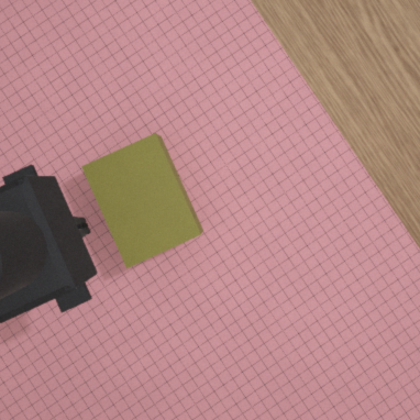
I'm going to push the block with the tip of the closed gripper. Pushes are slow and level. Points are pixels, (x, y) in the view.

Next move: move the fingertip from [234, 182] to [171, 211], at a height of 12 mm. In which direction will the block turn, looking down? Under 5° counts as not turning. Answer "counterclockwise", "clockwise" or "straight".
clockwise
